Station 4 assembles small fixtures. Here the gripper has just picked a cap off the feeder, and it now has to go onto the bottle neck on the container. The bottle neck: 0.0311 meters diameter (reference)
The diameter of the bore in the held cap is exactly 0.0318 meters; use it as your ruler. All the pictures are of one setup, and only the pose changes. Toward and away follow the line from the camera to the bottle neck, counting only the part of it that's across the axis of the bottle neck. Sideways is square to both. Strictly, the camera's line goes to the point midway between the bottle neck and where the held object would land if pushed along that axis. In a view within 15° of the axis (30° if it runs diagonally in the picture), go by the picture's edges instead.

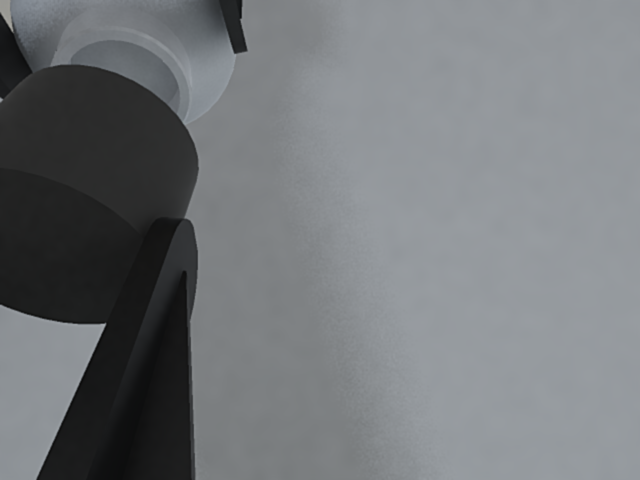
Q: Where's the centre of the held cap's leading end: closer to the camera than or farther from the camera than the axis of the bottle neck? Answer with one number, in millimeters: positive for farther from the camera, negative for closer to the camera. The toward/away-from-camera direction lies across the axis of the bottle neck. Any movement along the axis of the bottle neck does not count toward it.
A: -3.7
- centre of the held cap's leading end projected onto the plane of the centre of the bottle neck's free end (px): [119, 78]
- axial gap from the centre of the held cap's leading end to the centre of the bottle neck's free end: 28.0 mm

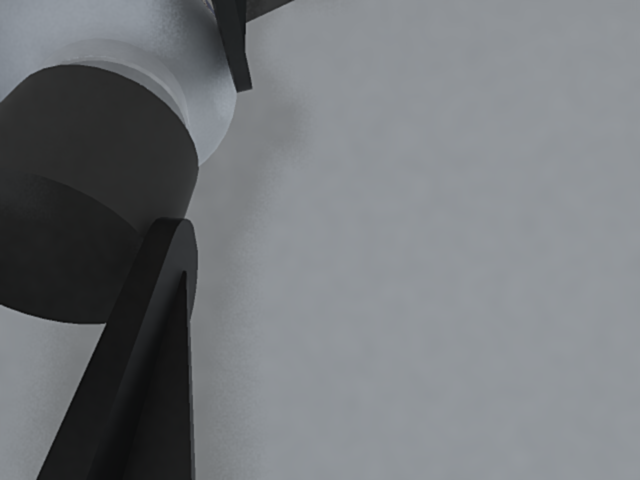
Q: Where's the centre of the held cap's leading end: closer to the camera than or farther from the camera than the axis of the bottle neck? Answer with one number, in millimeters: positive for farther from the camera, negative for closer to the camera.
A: -0.1
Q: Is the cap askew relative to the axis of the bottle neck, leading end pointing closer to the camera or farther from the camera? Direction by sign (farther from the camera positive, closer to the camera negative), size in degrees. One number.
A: -14
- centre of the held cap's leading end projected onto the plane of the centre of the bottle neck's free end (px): [110, 136]
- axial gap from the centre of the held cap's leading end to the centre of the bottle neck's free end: 6.2 mm

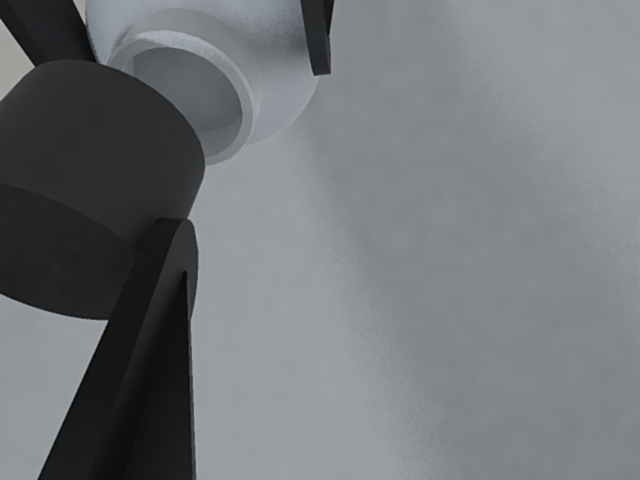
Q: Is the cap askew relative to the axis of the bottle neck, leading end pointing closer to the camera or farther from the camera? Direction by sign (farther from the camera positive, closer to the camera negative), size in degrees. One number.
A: -7
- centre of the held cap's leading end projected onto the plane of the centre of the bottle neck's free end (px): [135, 106]
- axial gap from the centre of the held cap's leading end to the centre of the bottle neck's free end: 13.2 mm
